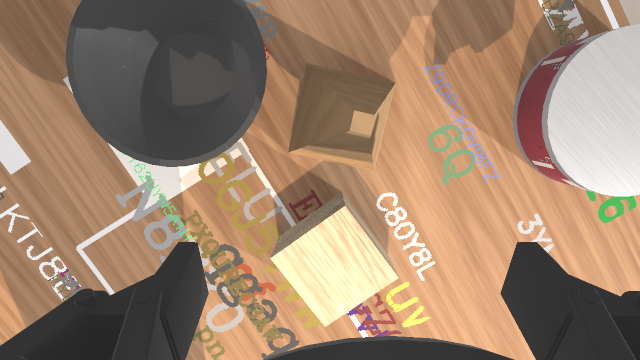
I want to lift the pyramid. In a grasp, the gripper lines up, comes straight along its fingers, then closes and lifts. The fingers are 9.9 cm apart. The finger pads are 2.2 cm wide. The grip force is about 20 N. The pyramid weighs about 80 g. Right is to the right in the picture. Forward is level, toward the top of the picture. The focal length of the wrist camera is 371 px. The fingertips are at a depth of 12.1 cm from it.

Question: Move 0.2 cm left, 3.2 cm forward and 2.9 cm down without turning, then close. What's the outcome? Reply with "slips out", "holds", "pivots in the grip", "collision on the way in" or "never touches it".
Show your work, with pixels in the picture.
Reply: Open fingertips: [218, 160] and [474, 159]
Their height above the table: 8.2 cm
Way in: clear.
The fingers overlap it by 1.3 cm from their tips.
Width at the pads: 2.1 cm
Once gripped, the pads press on it about 15° from head-on.
Weight: about 80 g
Center of mass: [344, 119]
The pads can hold that.
Answer: holds

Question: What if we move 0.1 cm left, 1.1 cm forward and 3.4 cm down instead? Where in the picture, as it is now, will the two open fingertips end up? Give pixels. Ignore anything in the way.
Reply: [225, 210] and [467, 210]

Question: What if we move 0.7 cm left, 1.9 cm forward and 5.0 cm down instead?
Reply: [221, 184] and [441, 184]

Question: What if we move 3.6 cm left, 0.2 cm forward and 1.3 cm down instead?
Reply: [116, 246] and [390, 246]
